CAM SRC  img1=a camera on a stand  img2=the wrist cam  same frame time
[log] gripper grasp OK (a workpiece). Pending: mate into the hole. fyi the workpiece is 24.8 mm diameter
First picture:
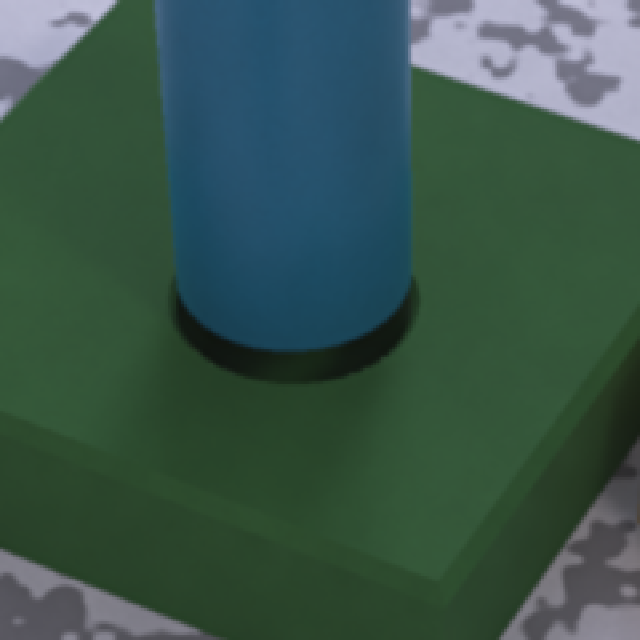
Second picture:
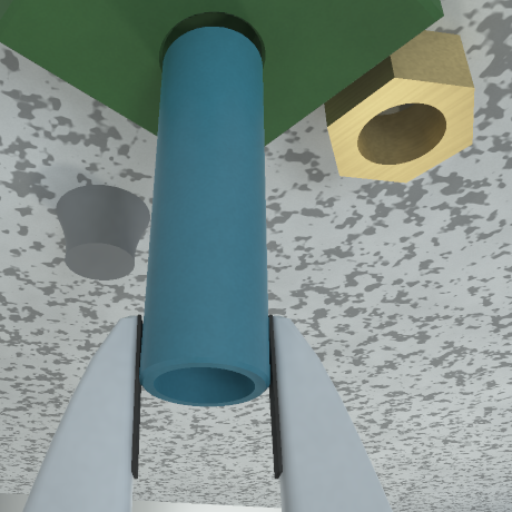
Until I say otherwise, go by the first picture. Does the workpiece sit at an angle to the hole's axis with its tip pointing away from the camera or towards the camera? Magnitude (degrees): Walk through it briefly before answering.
If it were straight, the workpiece would be seen about 50° from end-on
It's seen about 49° from end-on
Its tail end leans 50 - 49 = 1° towards the camera, so its tip points away from the camera
=> Away, 1°
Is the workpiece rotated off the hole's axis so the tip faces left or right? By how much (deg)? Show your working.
Tip at [294, 271]
30 mm back along its center line: [284, 37]
If it were straight, that would be at [294, 36]
The difference has a component of 10.4 px left
At about 10.18 px/mm, that's 10.4 / 10.18 = 1.0 mm
Its tail end leans asin(1.0 / 30) = 2° that way, so its tip points right
=> Right, 2°
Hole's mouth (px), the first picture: [293, 299]
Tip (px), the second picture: [212, 70]
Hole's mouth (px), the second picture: [212, 59]
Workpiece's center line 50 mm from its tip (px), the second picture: [208, 237]
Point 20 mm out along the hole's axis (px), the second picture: [213, 119]
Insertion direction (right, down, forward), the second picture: [0.00, -0.90, 0.43]
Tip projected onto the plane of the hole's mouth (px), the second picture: [212, 59]
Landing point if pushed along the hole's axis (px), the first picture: [293, 299]
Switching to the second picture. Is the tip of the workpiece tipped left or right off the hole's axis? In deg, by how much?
Right, 2°
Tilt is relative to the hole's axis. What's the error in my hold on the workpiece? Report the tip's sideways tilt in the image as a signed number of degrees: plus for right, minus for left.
2°
